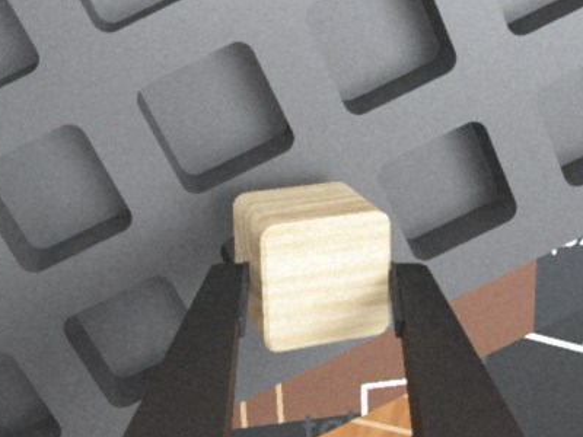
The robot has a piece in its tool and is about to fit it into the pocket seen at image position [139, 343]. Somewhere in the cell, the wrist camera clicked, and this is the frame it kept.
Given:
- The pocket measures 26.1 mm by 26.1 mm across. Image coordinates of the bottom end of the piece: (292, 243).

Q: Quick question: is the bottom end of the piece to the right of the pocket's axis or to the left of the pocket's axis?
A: Right
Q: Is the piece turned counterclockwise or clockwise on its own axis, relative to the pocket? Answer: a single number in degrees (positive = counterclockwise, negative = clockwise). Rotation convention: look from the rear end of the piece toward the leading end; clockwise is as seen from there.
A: -24
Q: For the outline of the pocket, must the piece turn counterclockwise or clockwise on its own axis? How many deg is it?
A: Counterclockwise, 24°
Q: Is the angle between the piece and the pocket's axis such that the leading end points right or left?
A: Left
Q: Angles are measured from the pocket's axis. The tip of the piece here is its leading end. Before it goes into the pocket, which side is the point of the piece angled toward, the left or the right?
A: It's angled toward the left.
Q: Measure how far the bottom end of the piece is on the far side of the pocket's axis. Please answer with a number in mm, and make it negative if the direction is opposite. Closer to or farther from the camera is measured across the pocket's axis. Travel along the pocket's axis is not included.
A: -23.5
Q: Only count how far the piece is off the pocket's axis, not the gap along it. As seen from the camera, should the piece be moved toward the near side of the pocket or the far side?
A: far
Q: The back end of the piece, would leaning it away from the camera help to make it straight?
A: Yes
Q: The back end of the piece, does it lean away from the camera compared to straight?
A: No
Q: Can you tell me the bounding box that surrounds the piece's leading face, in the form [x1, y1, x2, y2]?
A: [235, 183, 346, 303]
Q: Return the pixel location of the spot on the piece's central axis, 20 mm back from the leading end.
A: (324, 278)
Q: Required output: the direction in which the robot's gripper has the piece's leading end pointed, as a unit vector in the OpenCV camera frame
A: [-0.31, -0.24, 0.92]
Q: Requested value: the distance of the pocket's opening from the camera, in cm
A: 20.5 cm
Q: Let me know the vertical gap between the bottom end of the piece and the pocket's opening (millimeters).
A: 9.0 mm
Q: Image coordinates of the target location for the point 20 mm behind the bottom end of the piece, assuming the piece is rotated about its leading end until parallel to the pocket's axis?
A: (306, 284)
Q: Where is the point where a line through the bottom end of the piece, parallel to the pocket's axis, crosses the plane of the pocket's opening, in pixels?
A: (287, 227)
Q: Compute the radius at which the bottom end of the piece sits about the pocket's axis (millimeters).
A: 42.1 mm
